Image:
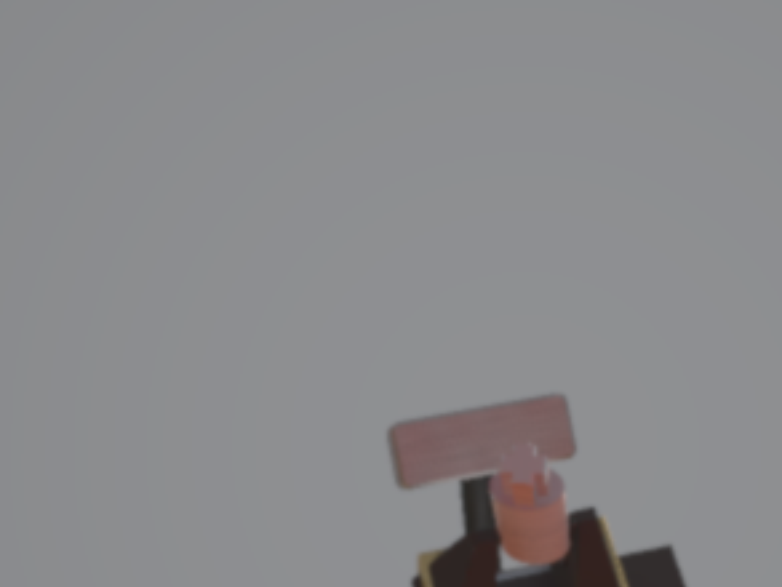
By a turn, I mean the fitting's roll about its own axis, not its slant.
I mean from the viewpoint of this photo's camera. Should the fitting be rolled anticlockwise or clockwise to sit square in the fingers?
Anticlockwise
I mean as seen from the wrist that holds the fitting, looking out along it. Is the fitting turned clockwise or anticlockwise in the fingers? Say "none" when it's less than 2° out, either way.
Anticlockwise
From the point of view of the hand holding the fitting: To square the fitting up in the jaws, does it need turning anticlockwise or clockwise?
Clockwise
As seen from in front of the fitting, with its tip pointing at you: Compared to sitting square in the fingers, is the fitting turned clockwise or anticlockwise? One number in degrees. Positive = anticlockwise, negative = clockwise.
-18
